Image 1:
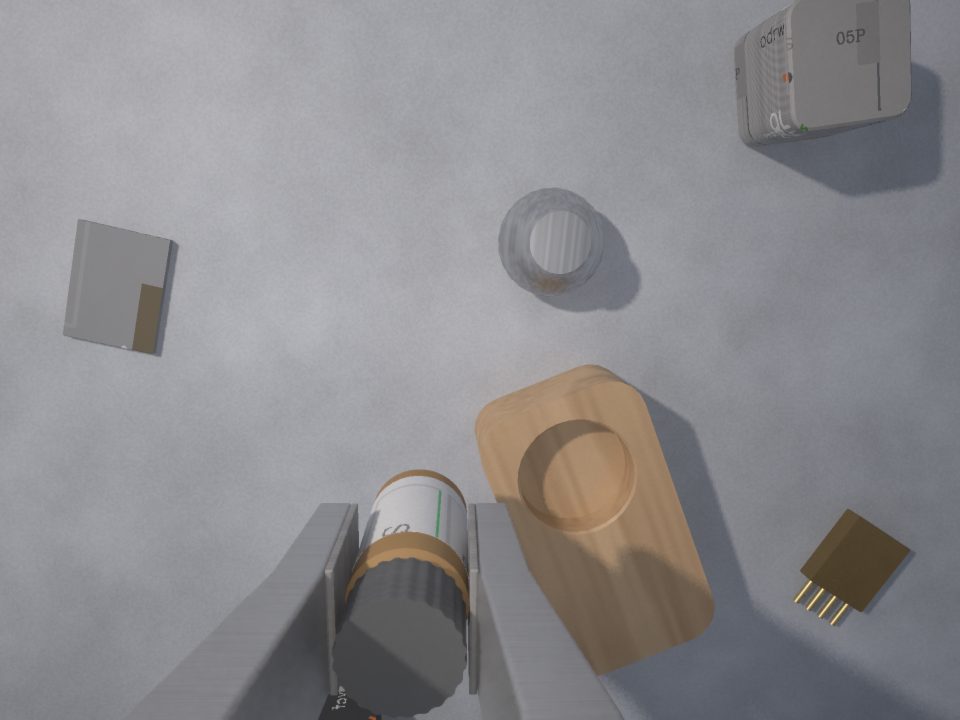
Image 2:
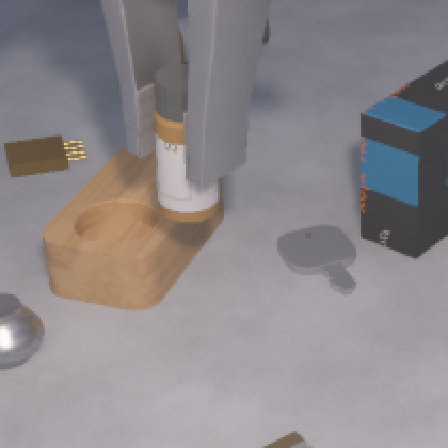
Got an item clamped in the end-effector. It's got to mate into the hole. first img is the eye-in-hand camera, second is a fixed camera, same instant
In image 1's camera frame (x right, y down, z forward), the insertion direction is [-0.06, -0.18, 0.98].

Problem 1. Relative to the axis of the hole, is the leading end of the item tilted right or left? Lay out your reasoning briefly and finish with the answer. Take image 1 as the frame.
Leading end at (420, 510)
50 mm back along its center line: (400, 649)
If it were straight, that would be at (415, 643)
The difference has a component of 15.4 px left
At about 6.57 px/mm, that's 15.4 / 6.57 = 2.3 mm
Its tail end leans asin(2.3 / 50) = 3° that way, so its leading end points right
=> right
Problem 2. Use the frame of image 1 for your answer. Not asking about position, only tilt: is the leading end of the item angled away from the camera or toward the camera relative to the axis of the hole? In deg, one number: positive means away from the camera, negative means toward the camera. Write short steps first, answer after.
Leading end at (420, 510)
50 mm back along its center line: (400, 649)
If it were straight, that would be at (415, 643)
The difference has a component of 1.3 px away from the camera
At about 5.94 px/mm, that's 1.3 / 5.94 = 0.2 mm
Its tail end leans asin(0.2 / 50) = 0° that way
=> 0
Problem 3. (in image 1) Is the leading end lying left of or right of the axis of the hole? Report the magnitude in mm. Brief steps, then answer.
Leading end at (420, 510), hole at (577, 478)
Gap along the axis ≈ 20.2 mm
Pushed straight in, it lands at (421, 478)
Its miss has a component of 149.8 px left
Scale that way ≈ 3.82 px/mm
Offset = 149.8 / 3.82 = 39.2 mm
=> left, 39.2 mm
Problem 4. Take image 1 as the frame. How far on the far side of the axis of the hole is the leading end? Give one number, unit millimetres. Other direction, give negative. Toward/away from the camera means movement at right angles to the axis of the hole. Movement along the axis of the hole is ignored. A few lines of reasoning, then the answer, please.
Image 1: leading end at (420, 510), hole at (577, 478)
Image 2: leading end at (188, 210), hole at (116, 220)
Let g be the gap along the axis, d the offset away from image 1's camera, and s the offset to the right in image 1
s ≈ -39.2 mm
In image 1 it looks -12.2 mm out along the axis: 0.41 g + 0.88 d + 0.25 s = -12.2
In image 2 it looks 0.8 mm out along the axis: 0.86 g + 0.42 d + 0.29 s = 0.8
Solving: g = 20.0 mm, d = -12.1 mm
=> -12.1
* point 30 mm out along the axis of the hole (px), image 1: (608, 527)
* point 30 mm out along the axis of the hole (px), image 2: (108, 150)
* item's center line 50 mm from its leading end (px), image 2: (185, 82)
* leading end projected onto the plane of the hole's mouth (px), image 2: (192, 258)
